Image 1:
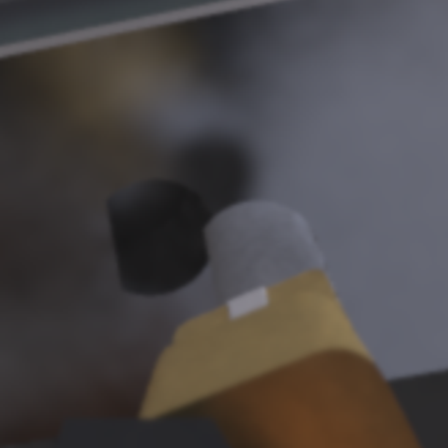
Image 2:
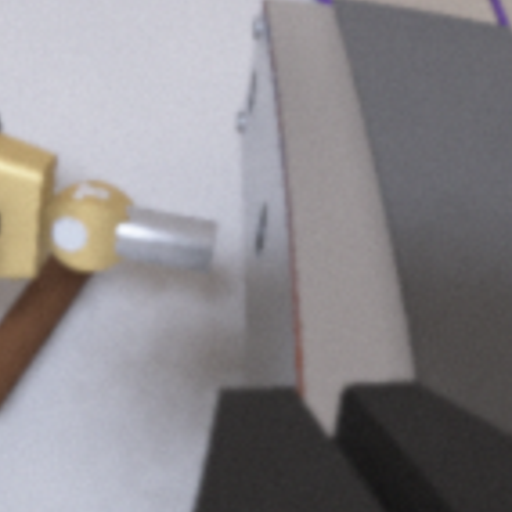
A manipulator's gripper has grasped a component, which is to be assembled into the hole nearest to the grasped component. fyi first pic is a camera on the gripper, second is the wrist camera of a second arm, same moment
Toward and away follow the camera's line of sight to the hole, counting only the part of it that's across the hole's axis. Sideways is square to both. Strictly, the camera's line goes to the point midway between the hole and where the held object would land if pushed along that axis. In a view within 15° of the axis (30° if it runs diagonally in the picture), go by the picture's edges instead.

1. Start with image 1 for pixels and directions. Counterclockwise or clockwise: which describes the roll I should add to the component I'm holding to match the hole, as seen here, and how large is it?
Clockwise, 17°.

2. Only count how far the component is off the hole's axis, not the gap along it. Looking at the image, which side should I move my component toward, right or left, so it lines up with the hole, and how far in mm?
Left, 7 mm

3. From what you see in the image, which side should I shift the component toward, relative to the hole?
The left

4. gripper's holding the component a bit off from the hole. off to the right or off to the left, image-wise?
to the right

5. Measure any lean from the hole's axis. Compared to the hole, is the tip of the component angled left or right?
Right.

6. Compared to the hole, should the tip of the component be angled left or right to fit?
Left.
